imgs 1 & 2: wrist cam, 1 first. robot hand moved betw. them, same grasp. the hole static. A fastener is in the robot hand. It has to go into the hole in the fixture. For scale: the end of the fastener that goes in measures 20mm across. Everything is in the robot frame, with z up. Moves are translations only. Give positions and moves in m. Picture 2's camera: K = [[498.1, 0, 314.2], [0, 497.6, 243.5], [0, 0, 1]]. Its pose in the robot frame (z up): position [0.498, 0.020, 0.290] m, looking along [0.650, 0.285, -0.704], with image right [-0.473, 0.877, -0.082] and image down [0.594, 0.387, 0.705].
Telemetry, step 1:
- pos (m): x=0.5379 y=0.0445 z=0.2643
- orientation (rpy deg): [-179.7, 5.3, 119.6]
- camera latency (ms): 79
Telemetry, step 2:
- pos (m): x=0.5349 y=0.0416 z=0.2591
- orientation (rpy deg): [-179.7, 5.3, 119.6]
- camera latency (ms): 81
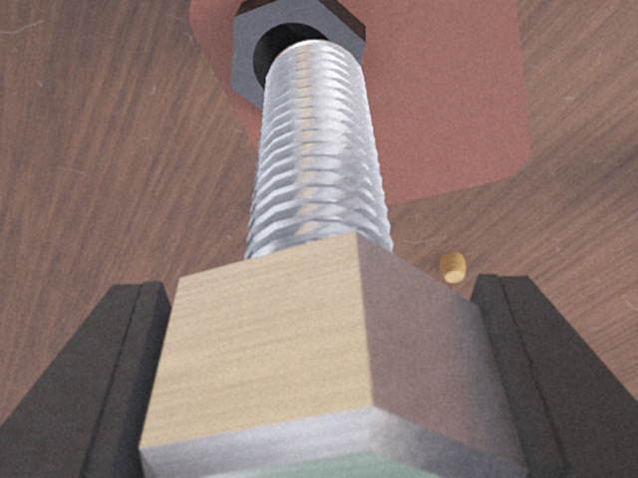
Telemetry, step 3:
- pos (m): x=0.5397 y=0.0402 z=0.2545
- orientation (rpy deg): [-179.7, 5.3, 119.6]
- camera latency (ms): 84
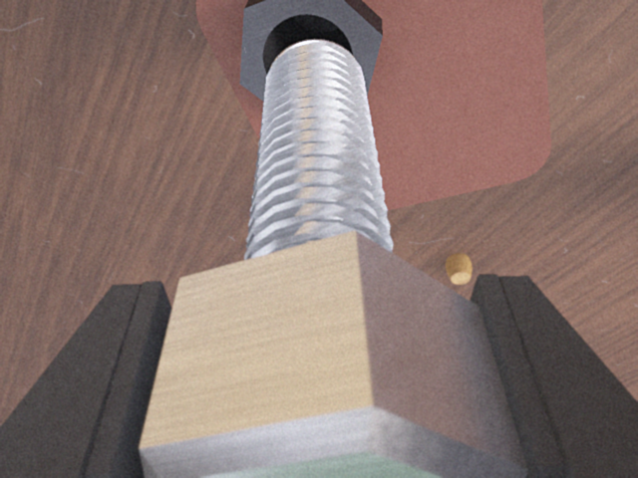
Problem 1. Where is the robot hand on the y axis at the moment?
0.0402 m
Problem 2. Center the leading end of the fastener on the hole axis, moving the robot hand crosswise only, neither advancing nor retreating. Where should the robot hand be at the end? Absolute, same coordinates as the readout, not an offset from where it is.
x=0.5438 y=0.0389 z=0.2545
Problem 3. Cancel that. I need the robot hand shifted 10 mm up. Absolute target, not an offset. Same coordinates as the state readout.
x=0.5397 y=0.0402 z=0.2645
